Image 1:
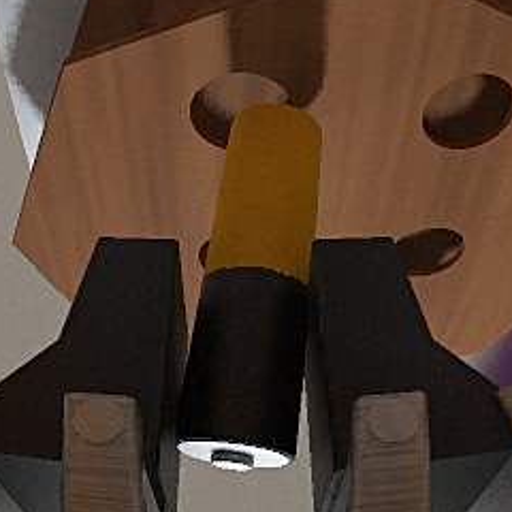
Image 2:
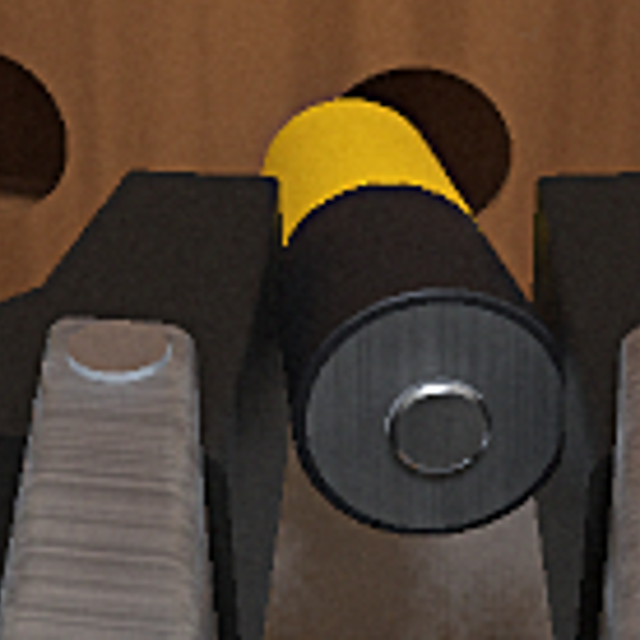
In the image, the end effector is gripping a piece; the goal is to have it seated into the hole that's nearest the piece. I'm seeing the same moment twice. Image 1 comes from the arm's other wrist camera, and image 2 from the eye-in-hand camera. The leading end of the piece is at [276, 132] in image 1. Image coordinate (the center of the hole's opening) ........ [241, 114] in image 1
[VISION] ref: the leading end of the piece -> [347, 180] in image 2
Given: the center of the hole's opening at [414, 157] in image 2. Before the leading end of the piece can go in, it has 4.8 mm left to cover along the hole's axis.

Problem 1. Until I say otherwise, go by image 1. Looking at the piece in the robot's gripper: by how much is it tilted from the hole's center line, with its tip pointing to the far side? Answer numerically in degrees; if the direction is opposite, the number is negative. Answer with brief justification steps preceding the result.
If it were straight, the piece would be seen about 42° from end-on
It's seen about 50° from end-on
Its back end leans 50 - 42 = 8° to the far side, so its tip points to the near side
Final answer: -8
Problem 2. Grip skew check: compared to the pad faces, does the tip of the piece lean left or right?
Right
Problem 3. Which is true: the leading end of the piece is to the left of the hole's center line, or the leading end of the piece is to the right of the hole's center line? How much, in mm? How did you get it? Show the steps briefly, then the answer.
Tip at [276, 132], hole at [241, 114]
Gap along the axis ≈ 4.8 mm
Pushed straight in, it lands at [275, 112]
Its miss has a component of 34.2 px right
Scale that way ≈ 6.18 px/mm
Offset = 34.2 / 6.18 = 5.5 mm
Final answer: Right, 5.5 mm
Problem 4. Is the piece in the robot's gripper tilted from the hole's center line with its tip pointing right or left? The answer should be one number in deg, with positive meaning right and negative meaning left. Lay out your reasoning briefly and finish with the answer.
Tip at [276, 132]
50 mm back along its center line: [232, 455]
If it were straight, that would be at [291, 442]
The difference has a component of 59.0 px left
At about 9.1 px/mm, that's 59.0 / 9.1 = 6.5 mm
Its back end leans asin(6.5 / 50) = 7° that way, so its tip points right
Final answer: +7
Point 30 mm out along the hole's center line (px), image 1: [240, 264]
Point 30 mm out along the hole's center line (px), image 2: [417, 313]
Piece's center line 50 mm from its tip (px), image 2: [437, 420]
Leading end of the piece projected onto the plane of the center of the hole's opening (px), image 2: [349, 160]
